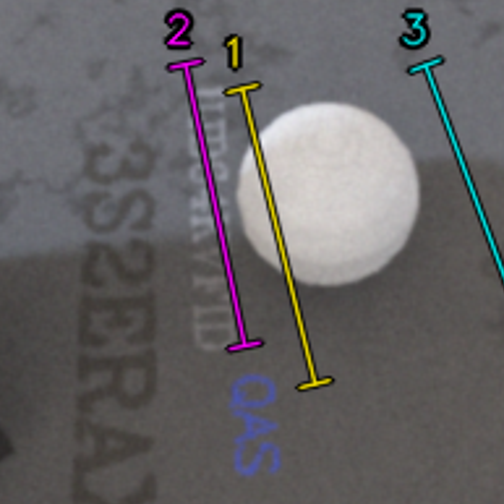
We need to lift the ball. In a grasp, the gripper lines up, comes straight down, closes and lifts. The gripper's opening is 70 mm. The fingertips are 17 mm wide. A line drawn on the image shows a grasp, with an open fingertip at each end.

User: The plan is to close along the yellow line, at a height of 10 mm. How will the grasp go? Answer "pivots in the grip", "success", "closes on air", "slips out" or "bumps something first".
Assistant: success
